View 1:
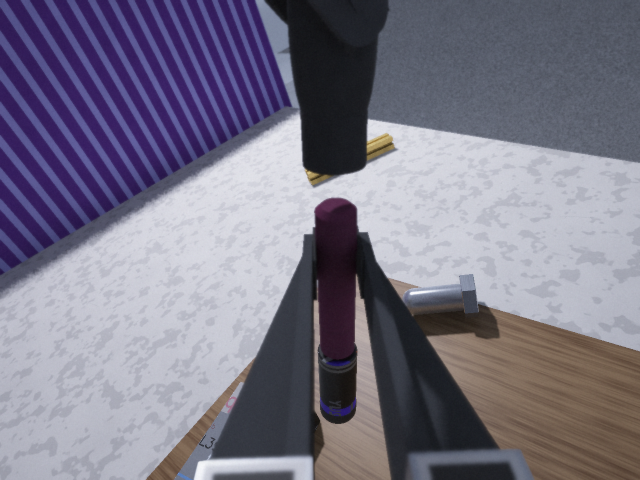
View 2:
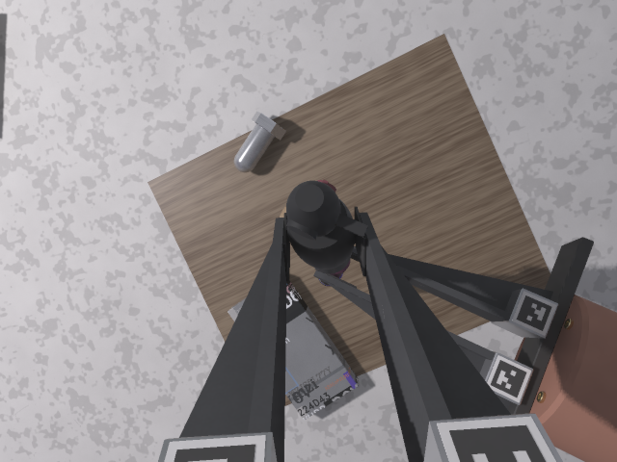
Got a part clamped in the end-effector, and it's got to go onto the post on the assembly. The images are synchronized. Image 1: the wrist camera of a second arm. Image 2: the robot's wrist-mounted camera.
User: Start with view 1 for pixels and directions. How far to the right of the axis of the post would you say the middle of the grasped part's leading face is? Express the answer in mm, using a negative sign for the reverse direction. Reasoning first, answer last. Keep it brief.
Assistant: Leading end at [334, 164], post at [335, 204]
Gap along the axis ≈ 11.7 mm
Pushed straight on, it lands at [334, 198]
Its miss has a component of 0.9 px to the left
Scale that way ≈ 3.18 px/mm
Offset = 0.9 / 3.18 = 0.3 mm
=> -0.3
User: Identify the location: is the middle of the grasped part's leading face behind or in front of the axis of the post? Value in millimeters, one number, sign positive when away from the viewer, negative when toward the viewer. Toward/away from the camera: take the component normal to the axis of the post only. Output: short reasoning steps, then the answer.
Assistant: Leading end at [334, 164], post at [335, 204]
Gap along the axis ≈ 11.7 mm
Pushed straight on, it lands at [334, 198]
Its miss has a component of 6.5 px away from the viewer
Scale that way ≈ 1.6 px/mm
Offset = 6.5 / 1.6 = 4.1 mm
=> 4.1
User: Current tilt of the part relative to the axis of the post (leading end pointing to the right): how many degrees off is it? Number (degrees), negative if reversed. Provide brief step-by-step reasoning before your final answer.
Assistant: Leading end at [334, 164]
30 mm back along its center line: [333, 57]
If it were straight, that would be at [333, 59]
The difference has a component of 0.2 px to the right
At about 3.75 px/mm, that's 0.2 / 3.75 = 0.1 mm
Its tail end leans asin(0.1 / 30) = 0° that way
=> 0
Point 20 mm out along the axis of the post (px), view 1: [335, 144]
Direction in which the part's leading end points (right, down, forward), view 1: [0.02, 0.87, 0.48]
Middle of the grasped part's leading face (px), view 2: [329, 252]
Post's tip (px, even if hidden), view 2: [336, 258]
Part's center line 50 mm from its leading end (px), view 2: [319, 225]
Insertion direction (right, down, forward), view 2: [0.00, 0.16, 0.99]
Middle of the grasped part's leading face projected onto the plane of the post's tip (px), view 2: [328, 255]
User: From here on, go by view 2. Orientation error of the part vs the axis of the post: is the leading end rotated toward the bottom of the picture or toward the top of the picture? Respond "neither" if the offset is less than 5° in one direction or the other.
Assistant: neither
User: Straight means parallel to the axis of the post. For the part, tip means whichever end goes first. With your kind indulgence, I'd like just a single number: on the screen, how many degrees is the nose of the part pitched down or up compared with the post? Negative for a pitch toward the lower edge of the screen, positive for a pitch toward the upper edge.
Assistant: -3°
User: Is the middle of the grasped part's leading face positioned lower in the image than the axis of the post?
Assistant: No
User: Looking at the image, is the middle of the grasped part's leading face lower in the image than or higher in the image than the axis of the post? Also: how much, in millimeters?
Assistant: Higher, 1.7 mm
